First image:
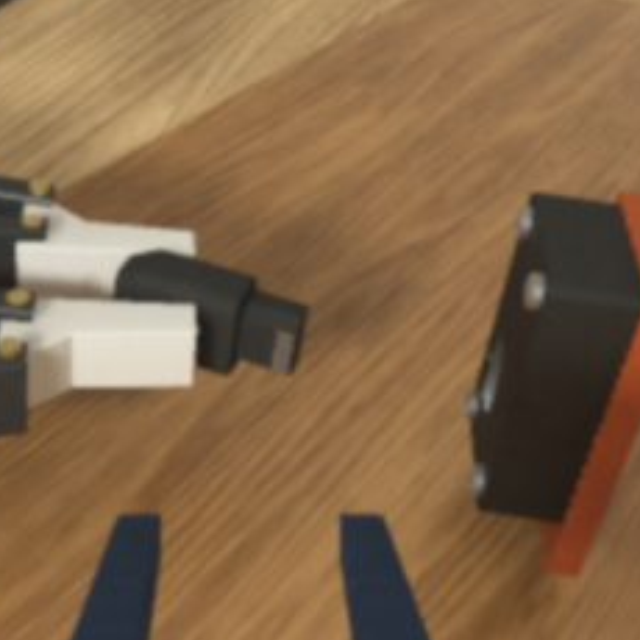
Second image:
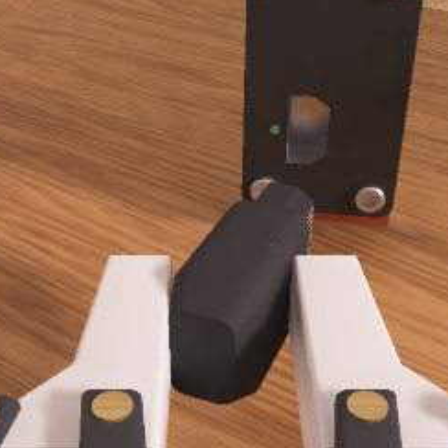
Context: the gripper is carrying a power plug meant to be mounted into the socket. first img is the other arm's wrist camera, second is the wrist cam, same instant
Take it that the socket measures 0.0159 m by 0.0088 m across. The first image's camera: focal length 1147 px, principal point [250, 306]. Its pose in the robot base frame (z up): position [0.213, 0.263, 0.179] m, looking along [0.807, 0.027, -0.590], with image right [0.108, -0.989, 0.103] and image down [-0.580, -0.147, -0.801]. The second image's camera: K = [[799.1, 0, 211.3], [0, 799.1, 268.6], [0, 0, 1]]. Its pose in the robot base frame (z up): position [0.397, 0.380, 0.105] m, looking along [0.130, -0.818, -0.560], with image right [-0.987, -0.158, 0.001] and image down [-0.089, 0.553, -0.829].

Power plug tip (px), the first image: [298, 345]
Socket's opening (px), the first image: [492, 377]
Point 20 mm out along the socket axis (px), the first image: [397, 363]
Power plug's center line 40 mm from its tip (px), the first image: [123, 290]
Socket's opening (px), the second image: [307, 131]
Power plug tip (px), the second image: [290, 223]
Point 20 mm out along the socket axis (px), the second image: [301, 172]
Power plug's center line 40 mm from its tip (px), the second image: [201, 357]
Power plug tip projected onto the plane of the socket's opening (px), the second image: [304, 129]
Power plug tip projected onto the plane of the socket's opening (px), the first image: [493, 374]

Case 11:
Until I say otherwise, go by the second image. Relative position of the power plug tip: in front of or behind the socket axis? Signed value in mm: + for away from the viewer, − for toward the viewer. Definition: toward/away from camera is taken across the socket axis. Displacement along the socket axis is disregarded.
-0.4

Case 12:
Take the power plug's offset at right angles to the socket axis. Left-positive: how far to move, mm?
-0.7 mm

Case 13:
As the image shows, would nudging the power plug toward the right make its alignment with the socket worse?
No

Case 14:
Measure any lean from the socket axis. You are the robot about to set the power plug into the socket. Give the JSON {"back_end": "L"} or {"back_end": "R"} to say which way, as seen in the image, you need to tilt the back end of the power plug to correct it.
{"back_end": "R"}

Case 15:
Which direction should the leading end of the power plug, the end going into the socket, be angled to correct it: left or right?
left
